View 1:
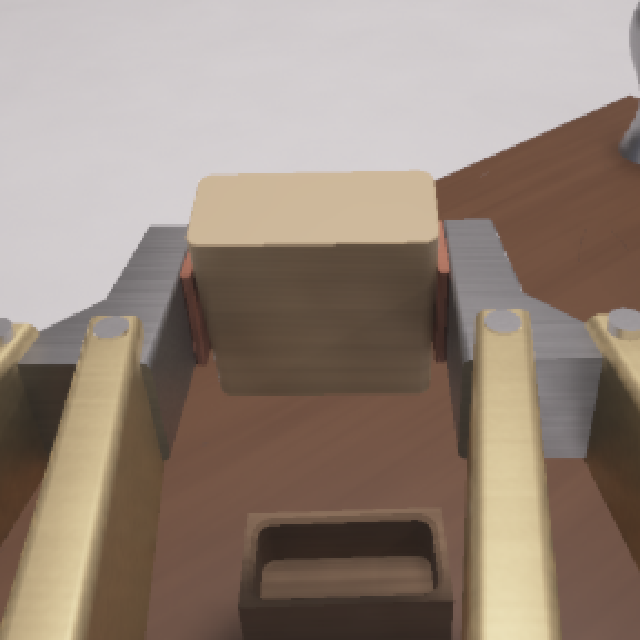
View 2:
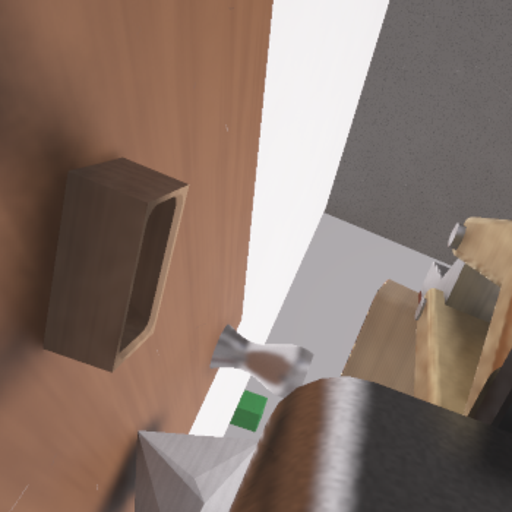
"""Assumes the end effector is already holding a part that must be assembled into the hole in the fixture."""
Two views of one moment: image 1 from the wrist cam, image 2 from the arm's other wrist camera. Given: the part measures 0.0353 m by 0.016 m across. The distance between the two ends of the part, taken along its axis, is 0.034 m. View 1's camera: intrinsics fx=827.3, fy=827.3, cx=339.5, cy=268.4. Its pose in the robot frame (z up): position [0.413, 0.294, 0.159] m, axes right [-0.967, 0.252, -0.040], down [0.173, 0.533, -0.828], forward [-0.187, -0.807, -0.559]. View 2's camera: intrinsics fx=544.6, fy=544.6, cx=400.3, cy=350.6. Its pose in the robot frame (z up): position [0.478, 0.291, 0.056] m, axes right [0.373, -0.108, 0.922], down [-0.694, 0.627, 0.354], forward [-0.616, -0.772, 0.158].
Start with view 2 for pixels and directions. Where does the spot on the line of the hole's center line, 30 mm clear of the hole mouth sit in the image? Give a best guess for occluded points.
(274, 323)
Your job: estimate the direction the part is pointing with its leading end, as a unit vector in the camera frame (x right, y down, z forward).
[-0.90, -0.43, 0.01]
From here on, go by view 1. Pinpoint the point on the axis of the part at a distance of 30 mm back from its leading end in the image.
(315, 228)
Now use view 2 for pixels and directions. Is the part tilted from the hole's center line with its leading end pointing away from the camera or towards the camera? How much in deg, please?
Away, 10°
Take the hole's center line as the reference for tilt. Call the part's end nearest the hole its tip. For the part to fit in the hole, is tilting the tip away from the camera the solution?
No
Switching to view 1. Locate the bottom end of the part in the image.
(326, 358)
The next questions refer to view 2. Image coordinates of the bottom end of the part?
(356, 345)
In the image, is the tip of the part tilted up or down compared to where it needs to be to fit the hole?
up
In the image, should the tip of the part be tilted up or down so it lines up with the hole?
down
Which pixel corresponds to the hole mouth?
(151, 277)
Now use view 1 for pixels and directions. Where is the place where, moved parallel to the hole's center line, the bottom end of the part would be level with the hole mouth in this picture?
(338, 546)
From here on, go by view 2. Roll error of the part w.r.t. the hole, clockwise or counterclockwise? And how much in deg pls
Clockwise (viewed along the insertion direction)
Clockwise, 2°
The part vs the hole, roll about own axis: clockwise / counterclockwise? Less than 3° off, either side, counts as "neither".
neither
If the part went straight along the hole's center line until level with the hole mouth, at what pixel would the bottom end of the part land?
(156, 269)
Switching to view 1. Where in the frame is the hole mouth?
(344, 554)
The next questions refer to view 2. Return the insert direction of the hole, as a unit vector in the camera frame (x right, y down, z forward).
[-0.92, -0.35, -0.16]
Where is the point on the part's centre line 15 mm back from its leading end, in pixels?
(410, 371)
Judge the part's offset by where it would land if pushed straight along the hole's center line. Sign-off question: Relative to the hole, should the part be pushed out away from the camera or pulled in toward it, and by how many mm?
In toward the camera, 1.3 mm
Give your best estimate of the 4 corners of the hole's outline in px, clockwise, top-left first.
(150, 211), (183, 195), (151, 328), (119, 359)
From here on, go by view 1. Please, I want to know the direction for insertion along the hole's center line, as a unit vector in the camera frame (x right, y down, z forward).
[0.04, 0.83, 0.56]
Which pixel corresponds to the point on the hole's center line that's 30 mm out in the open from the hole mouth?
(338, 451)
